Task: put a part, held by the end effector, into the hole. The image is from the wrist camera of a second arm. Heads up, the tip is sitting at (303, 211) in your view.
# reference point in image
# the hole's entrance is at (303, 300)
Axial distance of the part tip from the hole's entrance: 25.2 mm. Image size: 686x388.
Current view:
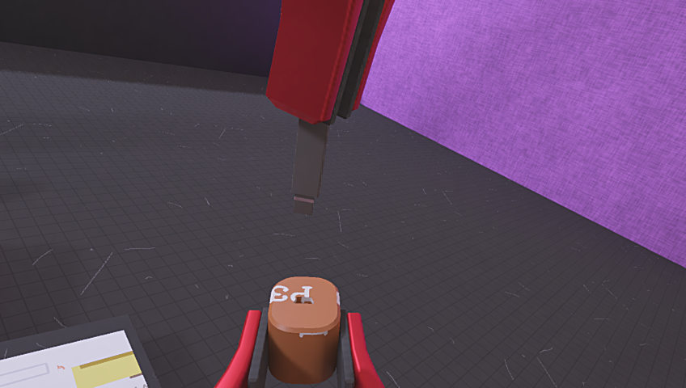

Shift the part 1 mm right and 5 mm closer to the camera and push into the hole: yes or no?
No. Swing the part's rear end 4° left and 4° farther from the camera, pivoting on its tip. Roll it 9° counterclockwise, as seen from its rear end. Then make that move, and guide it straight in.
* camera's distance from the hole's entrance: 12.4 cm
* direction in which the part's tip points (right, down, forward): [-0.15, 0.88, 0.45]
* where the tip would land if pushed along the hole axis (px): (300, 290)
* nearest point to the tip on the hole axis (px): (307, 219)
